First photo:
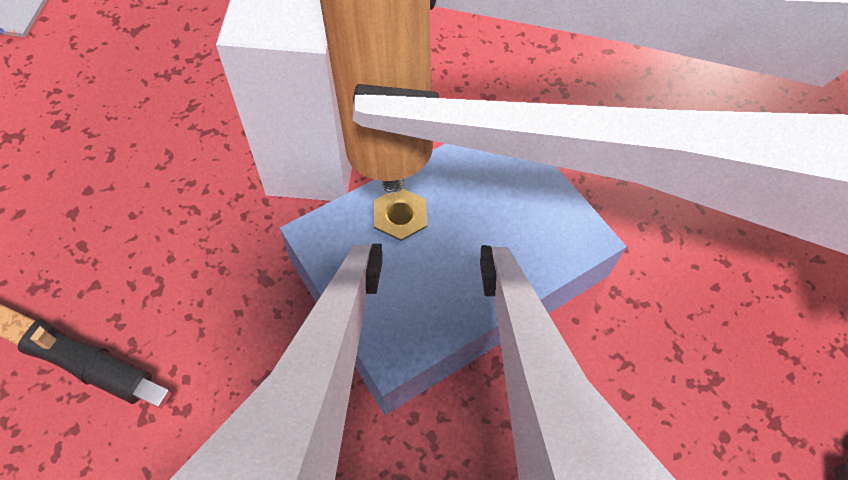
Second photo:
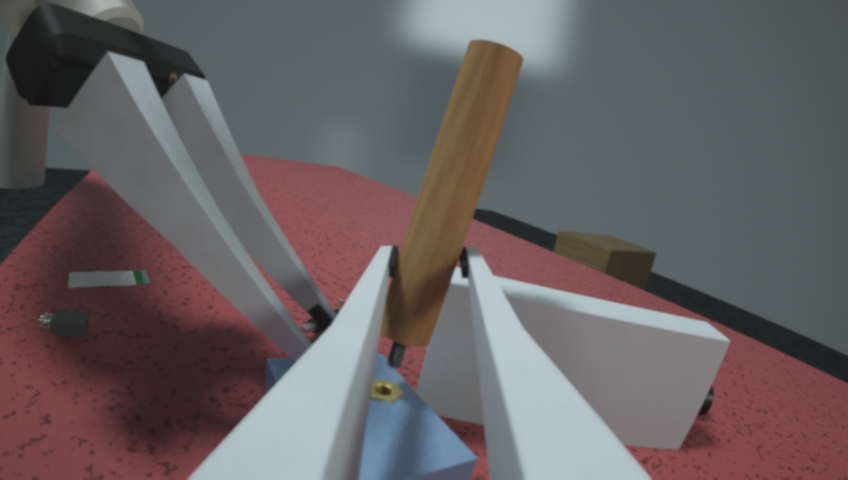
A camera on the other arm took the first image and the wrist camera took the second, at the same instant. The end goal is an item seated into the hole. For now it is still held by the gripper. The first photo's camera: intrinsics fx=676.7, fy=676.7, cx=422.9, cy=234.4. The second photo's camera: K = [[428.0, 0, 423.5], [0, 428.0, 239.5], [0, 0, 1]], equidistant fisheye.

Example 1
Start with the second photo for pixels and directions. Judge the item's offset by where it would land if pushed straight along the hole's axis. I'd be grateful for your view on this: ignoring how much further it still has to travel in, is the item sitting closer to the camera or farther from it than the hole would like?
farther

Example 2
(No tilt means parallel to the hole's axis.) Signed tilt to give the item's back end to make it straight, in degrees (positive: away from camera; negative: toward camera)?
-3°

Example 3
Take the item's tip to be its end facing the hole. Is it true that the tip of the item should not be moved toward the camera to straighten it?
Yes

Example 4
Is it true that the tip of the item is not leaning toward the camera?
No

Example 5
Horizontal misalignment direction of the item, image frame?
right

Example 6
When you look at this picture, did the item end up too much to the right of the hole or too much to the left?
right

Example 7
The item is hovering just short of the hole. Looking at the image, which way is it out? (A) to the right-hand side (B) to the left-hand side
A

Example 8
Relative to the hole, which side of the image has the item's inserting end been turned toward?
Left

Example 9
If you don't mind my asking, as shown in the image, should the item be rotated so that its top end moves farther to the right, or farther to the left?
Its top end should move 6° farther to the left.
